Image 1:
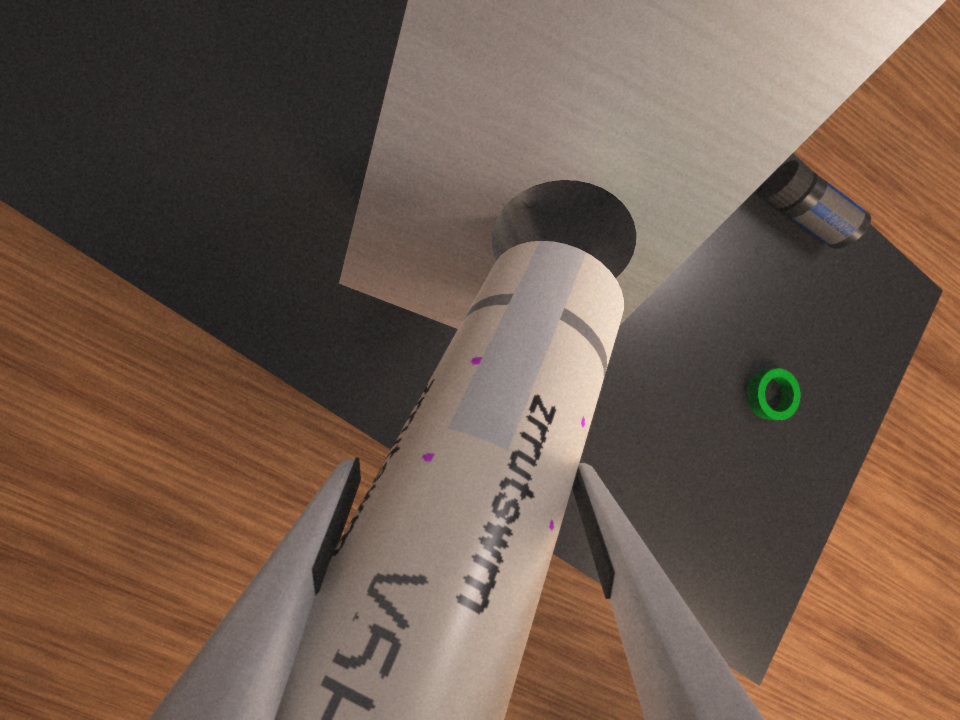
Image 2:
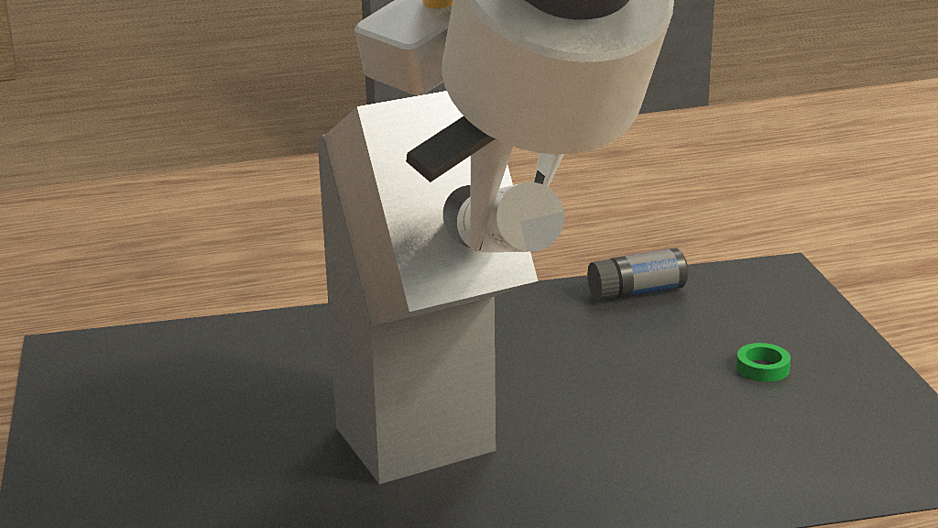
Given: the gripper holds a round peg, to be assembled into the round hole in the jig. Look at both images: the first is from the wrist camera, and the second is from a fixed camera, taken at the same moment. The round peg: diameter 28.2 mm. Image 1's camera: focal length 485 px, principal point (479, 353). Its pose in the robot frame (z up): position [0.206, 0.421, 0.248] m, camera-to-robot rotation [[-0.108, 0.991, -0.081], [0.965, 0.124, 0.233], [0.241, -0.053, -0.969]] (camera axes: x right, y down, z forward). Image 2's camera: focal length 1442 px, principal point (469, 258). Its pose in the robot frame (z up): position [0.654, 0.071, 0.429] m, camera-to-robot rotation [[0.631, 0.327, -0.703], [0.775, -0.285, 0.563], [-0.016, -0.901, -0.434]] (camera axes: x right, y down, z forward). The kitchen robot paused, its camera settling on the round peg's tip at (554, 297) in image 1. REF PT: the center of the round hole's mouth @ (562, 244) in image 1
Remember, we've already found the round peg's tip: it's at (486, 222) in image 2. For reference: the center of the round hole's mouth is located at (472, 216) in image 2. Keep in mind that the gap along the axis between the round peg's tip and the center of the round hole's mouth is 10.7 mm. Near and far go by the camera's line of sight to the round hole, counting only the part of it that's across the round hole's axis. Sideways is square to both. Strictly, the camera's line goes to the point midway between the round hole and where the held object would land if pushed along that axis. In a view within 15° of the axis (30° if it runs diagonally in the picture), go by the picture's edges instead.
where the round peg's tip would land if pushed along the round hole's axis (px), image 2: (478, 226)
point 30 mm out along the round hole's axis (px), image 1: (556, 352)
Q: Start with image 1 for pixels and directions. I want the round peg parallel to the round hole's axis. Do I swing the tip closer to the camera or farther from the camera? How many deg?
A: farther, 0.8°
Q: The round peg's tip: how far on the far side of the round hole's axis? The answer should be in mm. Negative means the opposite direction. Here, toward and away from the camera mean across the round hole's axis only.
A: 5.2
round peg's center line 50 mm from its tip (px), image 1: (458, 524)
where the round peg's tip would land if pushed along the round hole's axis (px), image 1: (556, 264)
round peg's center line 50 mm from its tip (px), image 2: (511, 219)
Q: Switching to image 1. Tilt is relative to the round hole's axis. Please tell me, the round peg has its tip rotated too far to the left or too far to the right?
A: Too far to the right.
